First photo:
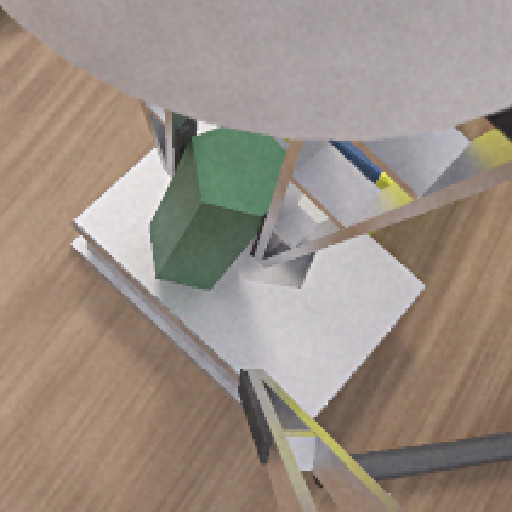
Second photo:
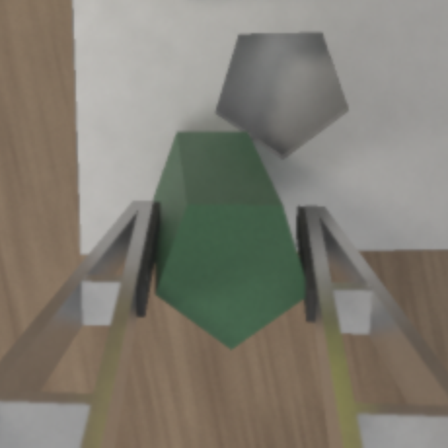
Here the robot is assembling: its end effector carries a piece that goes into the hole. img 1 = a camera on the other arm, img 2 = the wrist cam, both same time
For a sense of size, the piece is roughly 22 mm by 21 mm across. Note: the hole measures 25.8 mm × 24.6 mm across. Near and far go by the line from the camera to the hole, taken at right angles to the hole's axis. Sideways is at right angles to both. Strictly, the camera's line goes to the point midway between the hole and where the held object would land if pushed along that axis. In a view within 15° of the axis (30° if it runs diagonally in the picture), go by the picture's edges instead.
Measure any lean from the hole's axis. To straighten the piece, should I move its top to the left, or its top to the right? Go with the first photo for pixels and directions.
Top to the left

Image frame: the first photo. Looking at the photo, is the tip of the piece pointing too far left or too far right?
It's pointing too far left.

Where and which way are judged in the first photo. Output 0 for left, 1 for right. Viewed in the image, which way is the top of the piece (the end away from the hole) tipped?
1

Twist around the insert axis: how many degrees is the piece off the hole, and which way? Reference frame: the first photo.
3°, clockwise

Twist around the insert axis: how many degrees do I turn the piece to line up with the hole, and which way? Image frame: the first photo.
3°, counterclockwise

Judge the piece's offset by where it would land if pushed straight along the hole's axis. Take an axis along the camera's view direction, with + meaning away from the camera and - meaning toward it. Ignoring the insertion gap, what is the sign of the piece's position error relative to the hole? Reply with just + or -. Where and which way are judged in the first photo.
-

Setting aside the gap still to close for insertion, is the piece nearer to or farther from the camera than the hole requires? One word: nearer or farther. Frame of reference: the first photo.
nearer

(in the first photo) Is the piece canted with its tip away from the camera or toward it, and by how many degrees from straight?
Tip away from the camera, 2°

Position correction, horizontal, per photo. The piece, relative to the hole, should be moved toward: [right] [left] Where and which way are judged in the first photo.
Right

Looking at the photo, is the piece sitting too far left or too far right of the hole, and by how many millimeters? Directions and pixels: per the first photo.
Too far left, 18.4 mm

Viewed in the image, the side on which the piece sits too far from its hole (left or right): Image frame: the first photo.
Left
